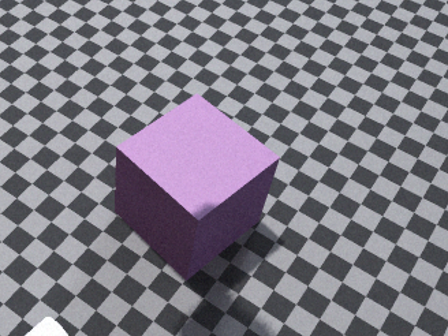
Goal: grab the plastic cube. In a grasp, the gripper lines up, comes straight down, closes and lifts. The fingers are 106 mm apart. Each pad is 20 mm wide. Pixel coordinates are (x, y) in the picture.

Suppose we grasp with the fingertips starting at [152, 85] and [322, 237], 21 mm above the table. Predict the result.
It's held firmly, and lifts cleanly.
